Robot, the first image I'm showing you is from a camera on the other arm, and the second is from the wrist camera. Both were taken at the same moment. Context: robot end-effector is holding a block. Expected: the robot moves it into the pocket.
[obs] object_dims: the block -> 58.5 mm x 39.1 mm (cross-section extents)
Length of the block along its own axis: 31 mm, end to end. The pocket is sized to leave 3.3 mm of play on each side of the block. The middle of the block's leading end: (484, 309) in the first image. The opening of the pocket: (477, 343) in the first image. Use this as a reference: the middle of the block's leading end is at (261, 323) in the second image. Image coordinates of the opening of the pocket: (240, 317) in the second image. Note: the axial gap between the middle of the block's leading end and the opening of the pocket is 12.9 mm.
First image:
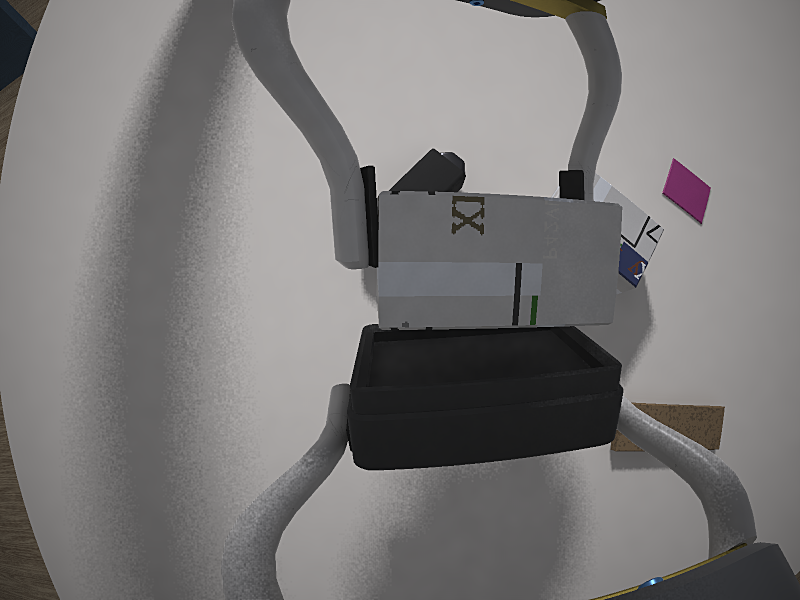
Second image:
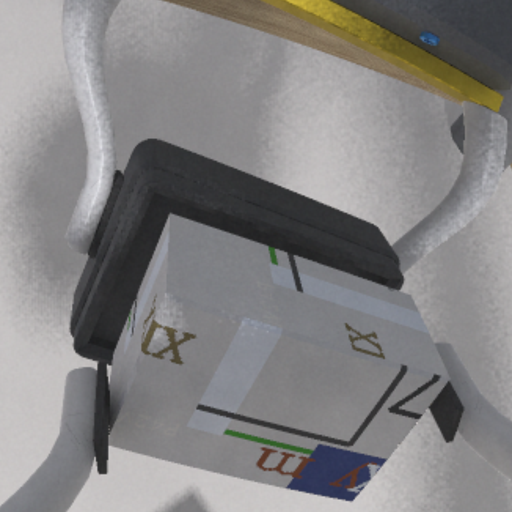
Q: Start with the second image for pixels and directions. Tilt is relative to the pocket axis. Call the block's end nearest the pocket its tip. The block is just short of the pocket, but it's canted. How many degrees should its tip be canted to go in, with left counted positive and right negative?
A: +4°

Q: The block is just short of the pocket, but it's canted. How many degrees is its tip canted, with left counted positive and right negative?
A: -4°
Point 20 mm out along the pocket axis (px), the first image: (477, 278)
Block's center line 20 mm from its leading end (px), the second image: (270, 382)
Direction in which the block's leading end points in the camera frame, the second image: [0.03, -0.50, 0.86]
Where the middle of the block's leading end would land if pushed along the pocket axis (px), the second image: (252, 292)
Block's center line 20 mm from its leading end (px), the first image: (487, 236)
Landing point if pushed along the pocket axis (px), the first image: (484, 352)

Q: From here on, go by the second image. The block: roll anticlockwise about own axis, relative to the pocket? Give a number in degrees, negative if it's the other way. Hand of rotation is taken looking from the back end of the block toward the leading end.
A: 3

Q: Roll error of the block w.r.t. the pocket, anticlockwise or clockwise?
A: Anticlockwise
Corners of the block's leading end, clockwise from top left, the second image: (172, 215), (405, 294), (330, 408), (118, 349)
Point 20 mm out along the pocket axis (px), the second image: (252, 368)

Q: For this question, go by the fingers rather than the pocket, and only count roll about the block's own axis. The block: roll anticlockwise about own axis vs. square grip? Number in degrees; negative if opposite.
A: -21

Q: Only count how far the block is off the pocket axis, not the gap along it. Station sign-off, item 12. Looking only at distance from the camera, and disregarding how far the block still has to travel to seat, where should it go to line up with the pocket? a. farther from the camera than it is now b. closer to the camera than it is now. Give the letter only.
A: a

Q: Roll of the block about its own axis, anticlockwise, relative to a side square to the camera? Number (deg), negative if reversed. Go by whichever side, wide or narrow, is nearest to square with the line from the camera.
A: -31

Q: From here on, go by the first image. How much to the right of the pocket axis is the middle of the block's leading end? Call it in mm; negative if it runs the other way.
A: 2.0
